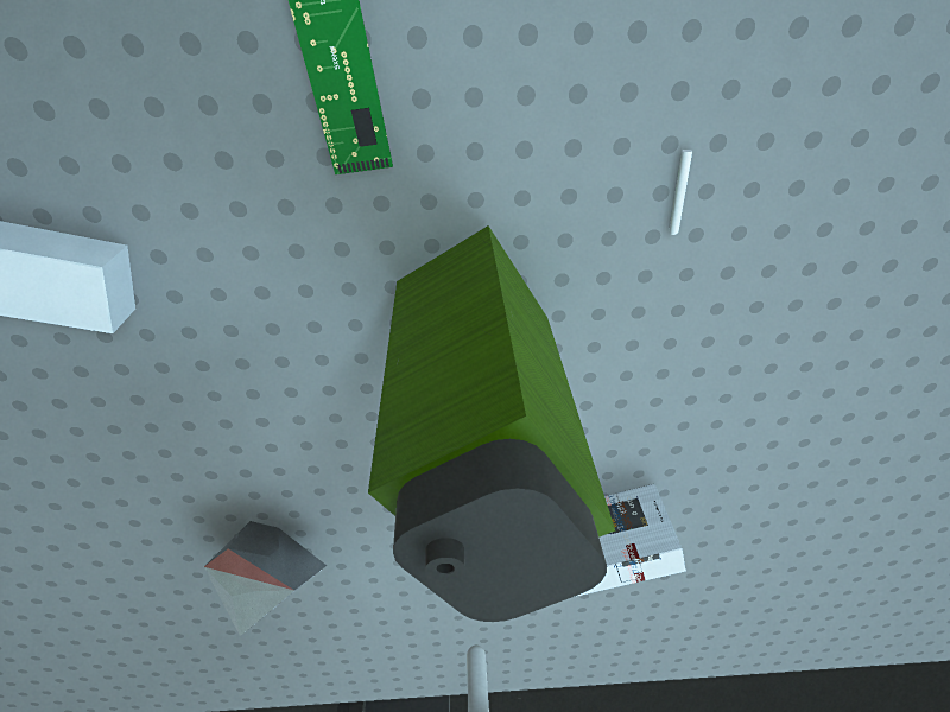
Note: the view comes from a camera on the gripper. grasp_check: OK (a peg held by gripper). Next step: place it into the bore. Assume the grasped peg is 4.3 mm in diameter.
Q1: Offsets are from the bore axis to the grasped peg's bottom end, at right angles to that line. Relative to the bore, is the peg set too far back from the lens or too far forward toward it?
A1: Too far back from the lens, 1.3 mm.
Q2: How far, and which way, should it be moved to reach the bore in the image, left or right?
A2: 6.7 mm left
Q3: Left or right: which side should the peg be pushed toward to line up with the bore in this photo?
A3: left
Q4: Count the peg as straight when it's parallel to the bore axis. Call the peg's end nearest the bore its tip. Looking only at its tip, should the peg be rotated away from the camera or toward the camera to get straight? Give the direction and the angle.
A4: Toward the camera, 13.3°
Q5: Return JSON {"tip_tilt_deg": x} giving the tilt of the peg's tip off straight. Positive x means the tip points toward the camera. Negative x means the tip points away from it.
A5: {"tip_tilt_deg": -13.3}
